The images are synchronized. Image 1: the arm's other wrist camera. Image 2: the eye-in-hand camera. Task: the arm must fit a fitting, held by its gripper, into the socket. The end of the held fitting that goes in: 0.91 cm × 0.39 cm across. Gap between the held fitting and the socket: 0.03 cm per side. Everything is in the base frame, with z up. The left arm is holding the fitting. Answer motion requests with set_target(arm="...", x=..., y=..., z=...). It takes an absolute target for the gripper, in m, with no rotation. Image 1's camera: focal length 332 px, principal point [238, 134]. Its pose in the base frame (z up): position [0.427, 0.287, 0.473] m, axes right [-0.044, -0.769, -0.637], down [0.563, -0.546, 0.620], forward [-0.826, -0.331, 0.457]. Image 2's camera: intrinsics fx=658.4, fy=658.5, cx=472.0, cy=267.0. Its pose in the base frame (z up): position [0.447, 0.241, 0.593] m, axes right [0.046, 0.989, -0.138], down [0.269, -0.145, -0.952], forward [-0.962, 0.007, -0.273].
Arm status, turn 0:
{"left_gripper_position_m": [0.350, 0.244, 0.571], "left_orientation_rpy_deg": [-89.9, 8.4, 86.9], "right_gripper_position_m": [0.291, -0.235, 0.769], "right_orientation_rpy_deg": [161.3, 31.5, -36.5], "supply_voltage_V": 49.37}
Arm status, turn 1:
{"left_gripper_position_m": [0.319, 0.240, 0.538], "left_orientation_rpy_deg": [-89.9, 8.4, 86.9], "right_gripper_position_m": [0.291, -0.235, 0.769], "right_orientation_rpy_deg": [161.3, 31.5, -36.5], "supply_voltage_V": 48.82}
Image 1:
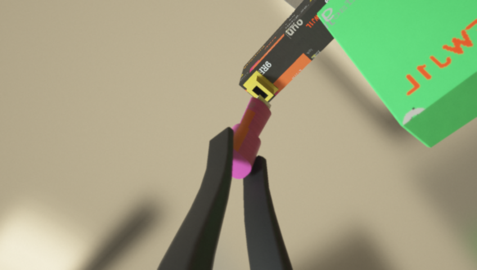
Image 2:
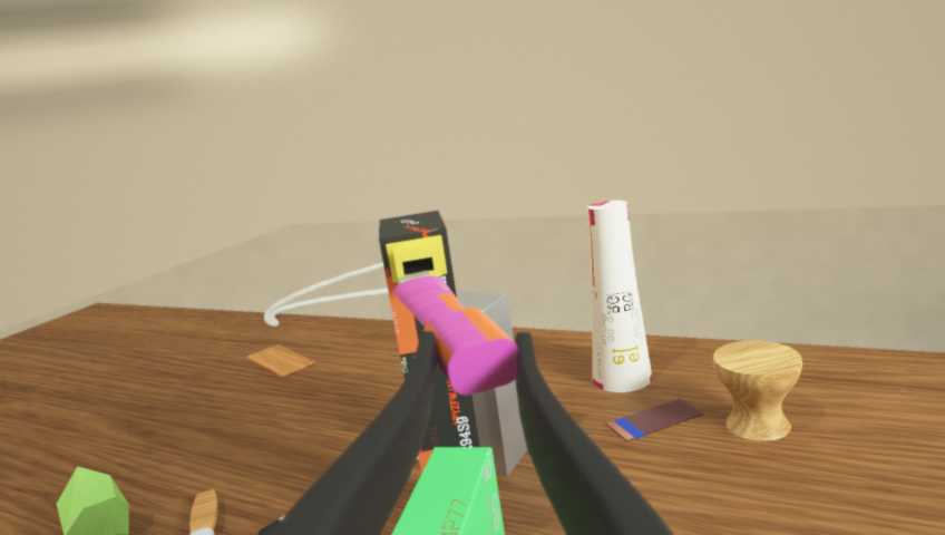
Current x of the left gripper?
0.319
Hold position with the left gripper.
set_target(arm="left", x=0.319, y=0.240, z=0.538)
